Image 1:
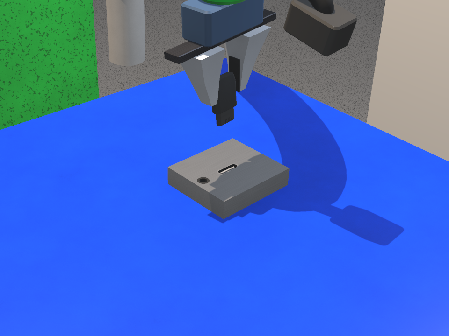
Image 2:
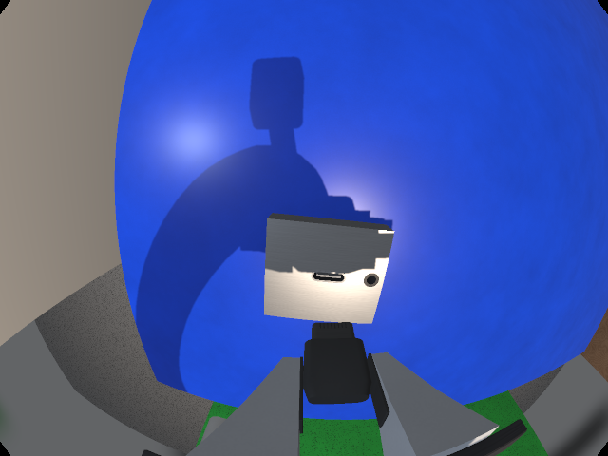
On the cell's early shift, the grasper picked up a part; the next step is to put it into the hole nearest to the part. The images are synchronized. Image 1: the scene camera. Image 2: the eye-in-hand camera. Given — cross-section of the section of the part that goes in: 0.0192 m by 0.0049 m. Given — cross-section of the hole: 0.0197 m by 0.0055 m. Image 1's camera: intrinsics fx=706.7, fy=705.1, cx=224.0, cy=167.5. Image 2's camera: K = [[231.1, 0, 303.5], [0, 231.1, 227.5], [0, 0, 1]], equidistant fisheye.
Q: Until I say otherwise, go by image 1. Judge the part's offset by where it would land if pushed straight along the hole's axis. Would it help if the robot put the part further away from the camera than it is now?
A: No
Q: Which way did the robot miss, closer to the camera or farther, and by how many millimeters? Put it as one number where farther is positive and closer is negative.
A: +3.1 mm
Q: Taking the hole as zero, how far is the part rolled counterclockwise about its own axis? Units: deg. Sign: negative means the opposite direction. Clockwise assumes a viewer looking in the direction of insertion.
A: 5
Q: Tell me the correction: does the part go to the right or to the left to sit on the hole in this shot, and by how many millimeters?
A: To the right, 3.4 millimeters
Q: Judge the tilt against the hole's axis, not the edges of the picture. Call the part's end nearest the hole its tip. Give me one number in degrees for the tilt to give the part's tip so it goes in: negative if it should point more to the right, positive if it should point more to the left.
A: +5°
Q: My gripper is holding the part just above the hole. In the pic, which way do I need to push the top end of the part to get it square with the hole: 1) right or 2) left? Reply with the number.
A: 1
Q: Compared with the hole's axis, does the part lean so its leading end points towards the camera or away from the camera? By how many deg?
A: towards, 3 degrees
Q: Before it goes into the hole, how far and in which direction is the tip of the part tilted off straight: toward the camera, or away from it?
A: 3° toward the camera
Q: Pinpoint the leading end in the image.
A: [225, 122]
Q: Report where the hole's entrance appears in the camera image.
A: [227, 168]
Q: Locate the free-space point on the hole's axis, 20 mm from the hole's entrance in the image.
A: [228, 148]
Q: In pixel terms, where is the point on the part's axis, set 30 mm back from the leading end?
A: [223, 87]
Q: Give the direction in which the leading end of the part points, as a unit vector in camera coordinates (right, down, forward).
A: [0.05, 0.88, 0.48]
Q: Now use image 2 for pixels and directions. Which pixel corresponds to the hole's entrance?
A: [328, 276]
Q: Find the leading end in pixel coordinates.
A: [332, 325]
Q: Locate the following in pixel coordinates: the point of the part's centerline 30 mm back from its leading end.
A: [337, 379]
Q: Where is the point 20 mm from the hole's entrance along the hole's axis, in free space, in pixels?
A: [330, 293]
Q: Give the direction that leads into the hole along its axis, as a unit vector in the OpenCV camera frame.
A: [0.05, -0.26, 0.97]
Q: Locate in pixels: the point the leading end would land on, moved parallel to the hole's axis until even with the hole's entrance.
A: [328, 283]
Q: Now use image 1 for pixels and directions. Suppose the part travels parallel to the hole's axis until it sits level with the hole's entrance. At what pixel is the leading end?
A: [223, 166]
